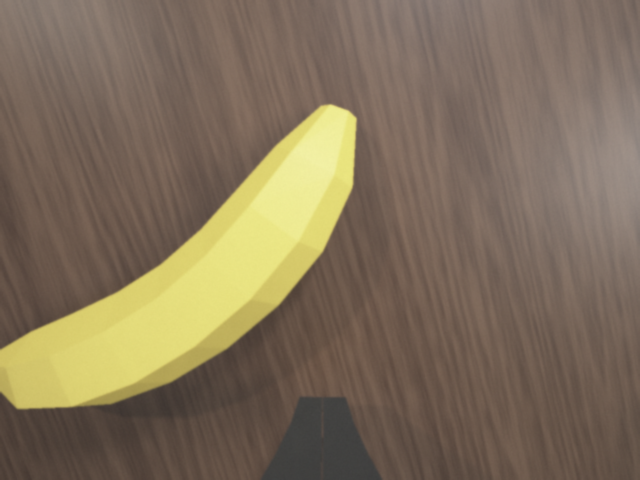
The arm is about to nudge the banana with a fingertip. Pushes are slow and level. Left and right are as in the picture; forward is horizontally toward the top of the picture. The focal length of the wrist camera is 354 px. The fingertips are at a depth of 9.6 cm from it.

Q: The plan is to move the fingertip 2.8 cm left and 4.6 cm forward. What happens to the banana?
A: It slides, and turns counterclockwise by about 30° (seen from above).

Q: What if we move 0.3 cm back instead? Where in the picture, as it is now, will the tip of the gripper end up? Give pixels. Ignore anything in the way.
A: (324, 427)

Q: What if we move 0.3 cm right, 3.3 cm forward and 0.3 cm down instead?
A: (332, 295)

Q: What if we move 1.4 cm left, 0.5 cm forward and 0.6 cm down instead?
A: (274, 388)

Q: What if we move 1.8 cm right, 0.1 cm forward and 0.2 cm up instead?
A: (390, 419)
